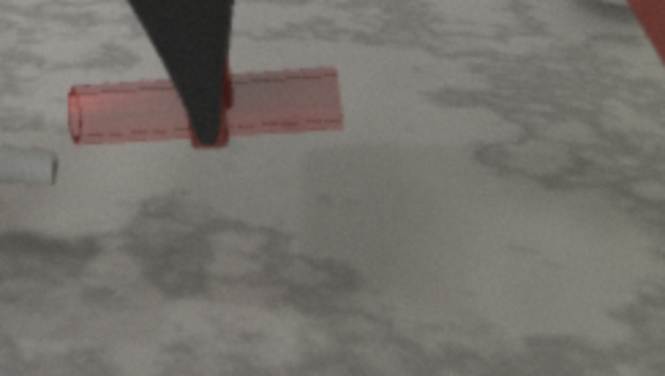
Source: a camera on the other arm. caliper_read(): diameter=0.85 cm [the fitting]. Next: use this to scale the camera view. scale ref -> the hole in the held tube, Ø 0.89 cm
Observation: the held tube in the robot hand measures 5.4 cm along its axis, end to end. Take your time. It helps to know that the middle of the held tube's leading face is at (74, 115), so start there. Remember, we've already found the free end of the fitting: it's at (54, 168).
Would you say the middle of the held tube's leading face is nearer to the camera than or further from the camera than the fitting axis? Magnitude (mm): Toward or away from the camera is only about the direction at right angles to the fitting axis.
Hard to tell from this view: probably between 5.0 mm nearer and 8.0 mm further. I'd look again from closer, or from another side.

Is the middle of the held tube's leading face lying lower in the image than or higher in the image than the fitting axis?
higher

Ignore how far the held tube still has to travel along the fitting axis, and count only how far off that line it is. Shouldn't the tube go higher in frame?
No

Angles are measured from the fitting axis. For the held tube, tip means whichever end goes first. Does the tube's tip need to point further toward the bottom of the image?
No

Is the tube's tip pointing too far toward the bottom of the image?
Yes
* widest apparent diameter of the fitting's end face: 33 px
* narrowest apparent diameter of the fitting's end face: 6 px
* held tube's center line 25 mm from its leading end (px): (193, 107)
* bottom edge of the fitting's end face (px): (53, 185)
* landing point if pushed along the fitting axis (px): (62, 114)
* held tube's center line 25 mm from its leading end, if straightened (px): (194, 125)
